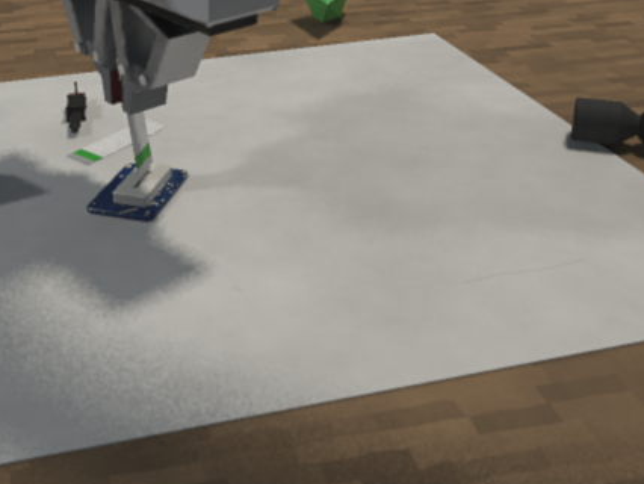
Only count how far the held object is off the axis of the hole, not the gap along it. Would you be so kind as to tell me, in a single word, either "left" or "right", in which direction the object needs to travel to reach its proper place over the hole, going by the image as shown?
left
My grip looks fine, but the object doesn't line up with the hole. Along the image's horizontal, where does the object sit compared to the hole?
To the right of it.
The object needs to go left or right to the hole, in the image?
Left
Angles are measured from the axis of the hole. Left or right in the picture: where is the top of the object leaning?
Left
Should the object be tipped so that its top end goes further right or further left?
right
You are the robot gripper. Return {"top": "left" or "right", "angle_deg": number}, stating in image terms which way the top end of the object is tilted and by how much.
{"top": "left", "angle_deg": 5}
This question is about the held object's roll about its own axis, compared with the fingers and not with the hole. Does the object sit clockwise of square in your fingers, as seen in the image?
No
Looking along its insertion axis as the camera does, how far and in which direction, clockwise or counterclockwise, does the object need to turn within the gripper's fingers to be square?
It needs to turn 32° clockwise in the fingers.
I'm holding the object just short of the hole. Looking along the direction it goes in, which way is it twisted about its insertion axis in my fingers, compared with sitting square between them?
Counterclockwise
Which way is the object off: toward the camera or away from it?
Away from the camera, 4.7 mm.
